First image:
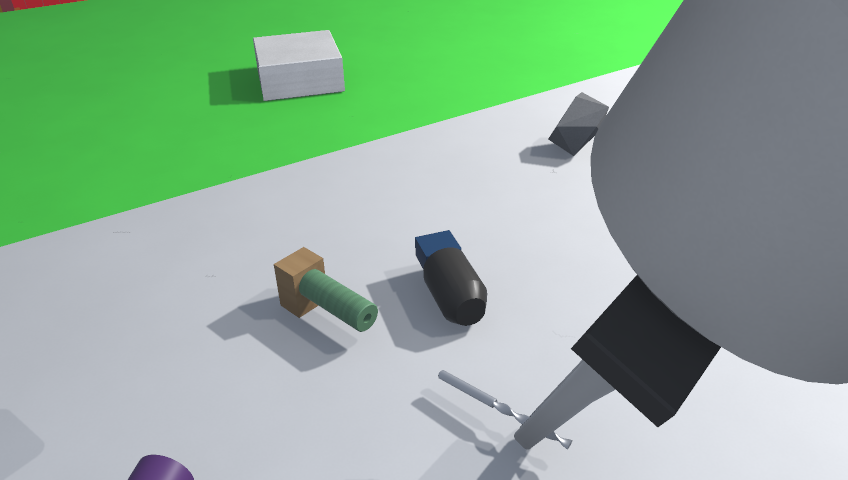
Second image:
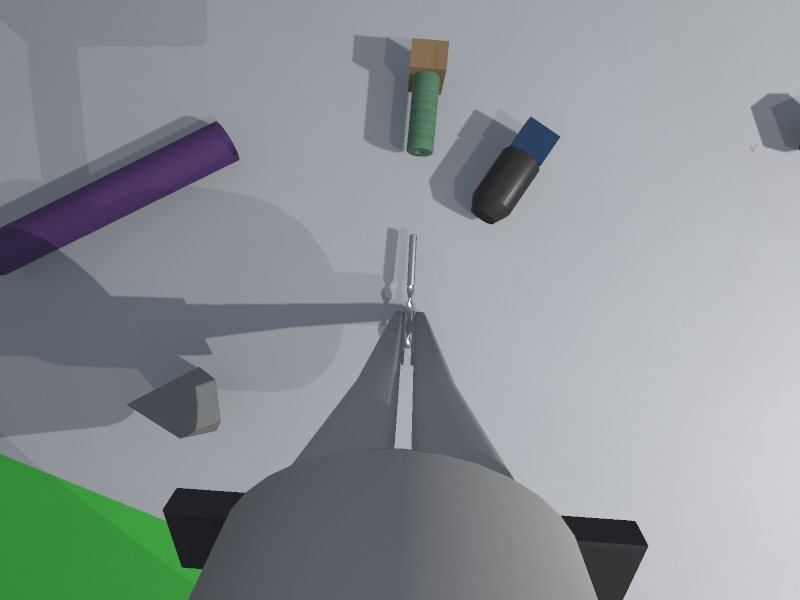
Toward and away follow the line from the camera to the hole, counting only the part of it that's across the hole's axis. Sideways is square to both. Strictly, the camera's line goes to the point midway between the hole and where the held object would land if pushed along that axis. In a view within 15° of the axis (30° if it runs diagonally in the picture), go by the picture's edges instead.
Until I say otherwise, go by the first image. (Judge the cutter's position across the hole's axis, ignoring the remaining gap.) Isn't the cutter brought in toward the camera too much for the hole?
No

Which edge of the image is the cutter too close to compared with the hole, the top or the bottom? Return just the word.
bottom

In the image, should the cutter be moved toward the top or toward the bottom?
Top

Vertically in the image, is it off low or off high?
Low

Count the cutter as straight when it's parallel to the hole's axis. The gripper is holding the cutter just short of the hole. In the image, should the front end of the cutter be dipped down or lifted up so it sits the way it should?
up

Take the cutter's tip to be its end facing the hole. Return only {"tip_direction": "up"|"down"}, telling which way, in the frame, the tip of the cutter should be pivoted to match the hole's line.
{"tip_direction": "up"}
